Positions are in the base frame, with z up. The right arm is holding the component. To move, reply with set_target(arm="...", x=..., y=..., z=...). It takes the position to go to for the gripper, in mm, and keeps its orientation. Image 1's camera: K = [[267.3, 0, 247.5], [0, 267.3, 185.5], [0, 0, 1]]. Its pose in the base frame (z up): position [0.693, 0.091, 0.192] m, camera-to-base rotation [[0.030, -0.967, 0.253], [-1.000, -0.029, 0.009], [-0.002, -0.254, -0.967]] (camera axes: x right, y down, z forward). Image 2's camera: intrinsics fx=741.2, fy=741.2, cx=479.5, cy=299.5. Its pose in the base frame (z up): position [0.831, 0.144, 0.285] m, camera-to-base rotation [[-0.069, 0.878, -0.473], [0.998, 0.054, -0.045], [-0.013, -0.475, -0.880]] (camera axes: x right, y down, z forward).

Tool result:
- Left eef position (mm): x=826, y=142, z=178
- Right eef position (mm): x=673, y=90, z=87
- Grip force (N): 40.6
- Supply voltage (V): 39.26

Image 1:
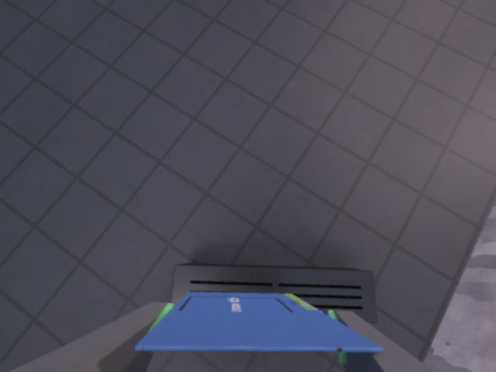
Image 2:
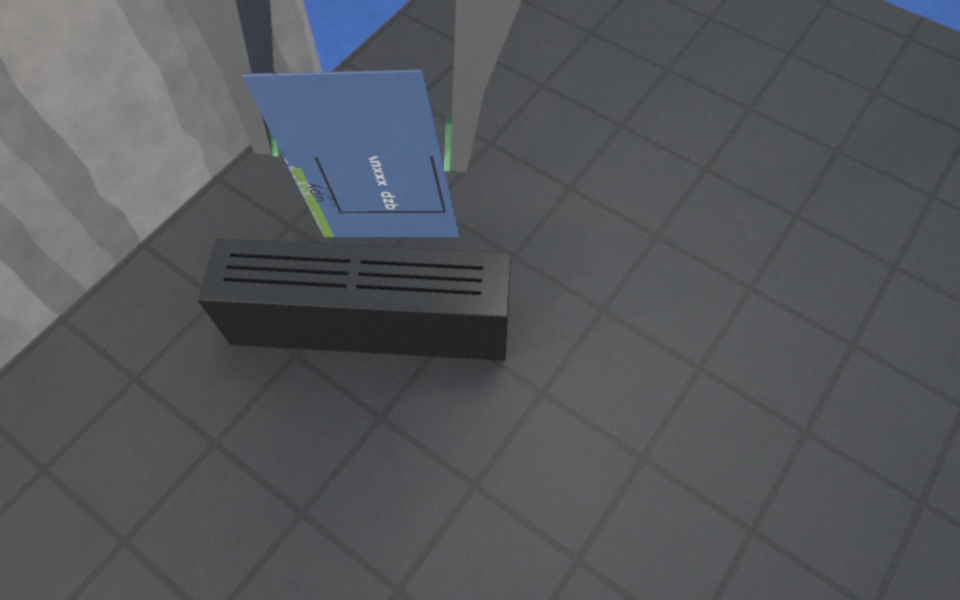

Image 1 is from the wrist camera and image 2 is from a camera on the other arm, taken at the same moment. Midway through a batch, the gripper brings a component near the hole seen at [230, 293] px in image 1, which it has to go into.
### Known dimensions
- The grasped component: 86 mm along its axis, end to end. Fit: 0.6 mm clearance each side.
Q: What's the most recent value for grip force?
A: 40.6 N
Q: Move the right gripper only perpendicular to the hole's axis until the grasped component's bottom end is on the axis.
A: set_target(arm="right", x=668, y=97, z=87)
